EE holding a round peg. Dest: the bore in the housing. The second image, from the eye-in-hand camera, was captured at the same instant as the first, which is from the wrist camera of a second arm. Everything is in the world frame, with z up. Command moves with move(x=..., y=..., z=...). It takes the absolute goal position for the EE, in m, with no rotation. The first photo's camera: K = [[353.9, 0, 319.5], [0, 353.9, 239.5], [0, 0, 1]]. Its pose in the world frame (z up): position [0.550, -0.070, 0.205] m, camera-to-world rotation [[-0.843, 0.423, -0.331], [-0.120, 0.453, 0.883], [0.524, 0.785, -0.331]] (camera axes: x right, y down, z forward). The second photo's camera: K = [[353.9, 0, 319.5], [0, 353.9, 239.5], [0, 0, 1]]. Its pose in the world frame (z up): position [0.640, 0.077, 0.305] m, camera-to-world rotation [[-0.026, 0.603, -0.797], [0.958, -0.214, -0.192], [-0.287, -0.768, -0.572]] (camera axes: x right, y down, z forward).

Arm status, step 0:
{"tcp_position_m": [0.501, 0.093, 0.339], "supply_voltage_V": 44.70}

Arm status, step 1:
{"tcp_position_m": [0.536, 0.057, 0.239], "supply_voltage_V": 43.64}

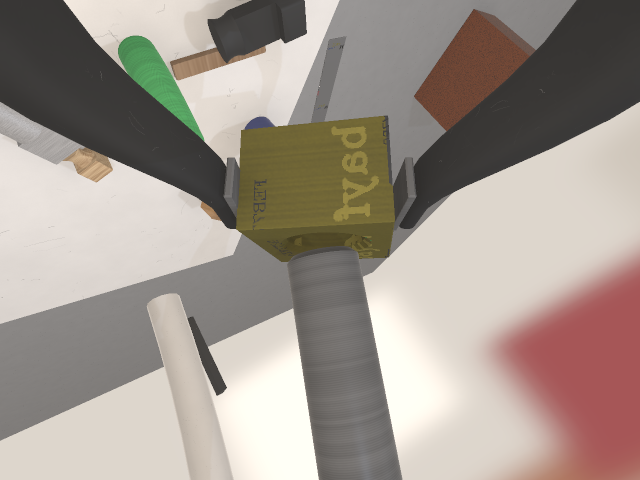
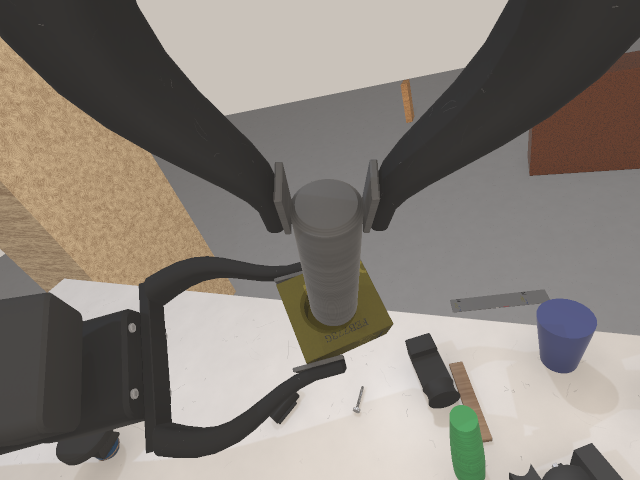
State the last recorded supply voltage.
43.64 V

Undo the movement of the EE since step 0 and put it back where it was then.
move(x=0.501, y=0.093, z=0.339)

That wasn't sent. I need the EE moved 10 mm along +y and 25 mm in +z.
move(x=0.536, y=0.067, z=0.264)

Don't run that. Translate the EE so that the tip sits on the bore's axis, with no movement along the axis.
move(x=0.535, y=0.054, z=0.240)
